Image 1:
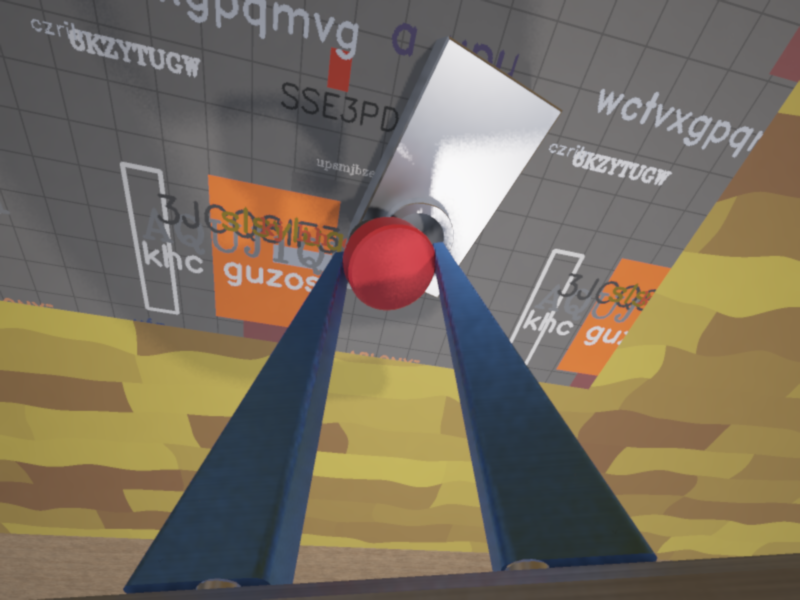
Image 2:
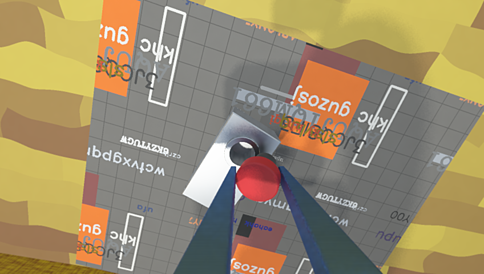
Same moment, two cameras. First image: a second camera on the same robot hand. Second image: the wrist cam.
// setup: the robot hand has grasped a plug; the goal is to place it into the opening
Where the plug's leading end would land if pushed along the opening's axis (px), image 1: [371, 233]
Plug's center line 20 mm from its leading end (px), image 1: [384, 258]

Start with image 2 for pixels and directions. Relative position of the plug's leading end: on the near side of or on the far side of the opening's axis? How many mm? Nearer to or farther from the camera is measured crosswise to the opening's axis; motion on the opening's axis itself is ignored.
7.3 mm to the far side
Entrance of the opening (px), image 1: [418, 238]

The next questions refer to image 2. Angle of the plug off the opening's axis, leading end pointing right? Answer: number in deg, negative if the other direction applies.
+18

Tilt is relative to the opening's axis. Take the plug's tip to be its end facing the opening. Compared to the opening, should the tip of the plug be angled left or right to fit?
Left.

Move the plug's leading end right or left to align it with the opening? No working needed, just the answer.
Left
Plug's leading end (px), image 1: [370, 242]
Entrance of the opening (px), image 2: [241, 154]
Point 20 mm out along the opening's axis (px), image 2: [242, 163]
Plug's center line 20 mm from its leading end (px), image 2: [259, 174]
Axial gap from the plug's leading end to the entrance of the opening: 9.2 mm
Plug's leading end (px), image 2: [265, 163]
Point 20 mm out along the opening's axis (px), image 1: [420, 258]
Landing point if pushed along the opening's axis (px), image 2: [264, 158]
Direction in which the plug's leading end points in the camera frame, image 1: [-0.32, -0.43, 0.84]
